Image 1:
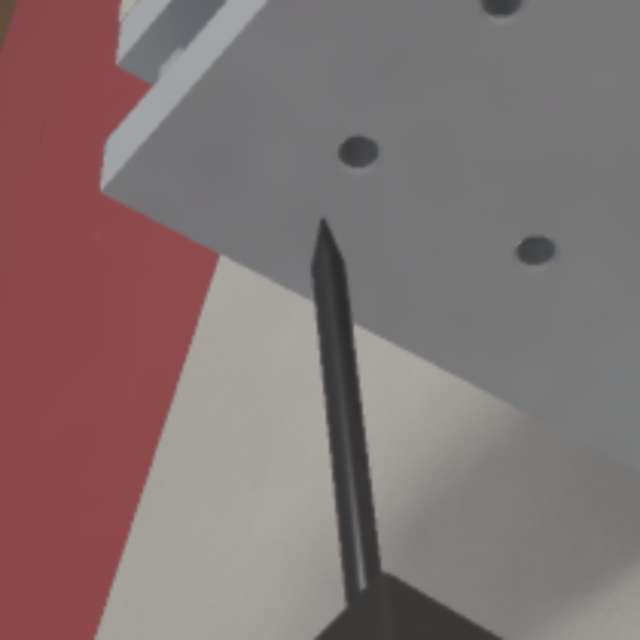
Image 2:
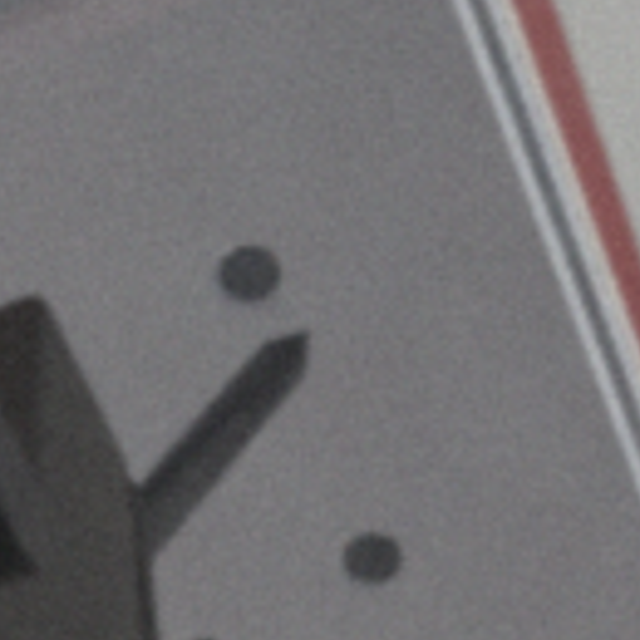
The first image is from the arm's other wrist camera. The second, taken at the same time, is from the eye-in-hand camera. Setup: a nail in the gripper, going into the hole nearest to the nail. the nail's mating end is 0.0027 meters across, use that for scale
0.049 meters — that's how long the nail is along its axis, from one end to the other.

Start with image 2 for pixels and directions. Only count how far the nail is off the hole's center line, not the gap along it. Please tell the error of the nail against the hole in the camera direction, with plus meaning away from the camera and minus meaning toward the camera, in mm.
-1.8 mm
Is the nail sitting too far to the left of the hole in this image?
No
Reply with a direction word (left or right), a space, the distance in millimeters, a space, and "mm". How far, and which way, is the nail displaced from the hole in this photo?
right 3.1 mm
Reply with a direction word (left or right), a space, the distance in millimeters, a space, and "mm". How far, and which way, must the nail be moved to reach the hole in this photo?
left 3.1 mm
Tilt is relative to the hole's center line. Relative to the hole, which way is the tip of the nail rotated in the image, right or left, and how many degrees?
Right, 17 degrees
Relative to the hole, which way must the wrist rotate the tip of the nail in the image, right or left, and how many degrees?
Left, 17 degrees
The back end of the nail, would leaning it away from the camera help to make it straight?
Yes
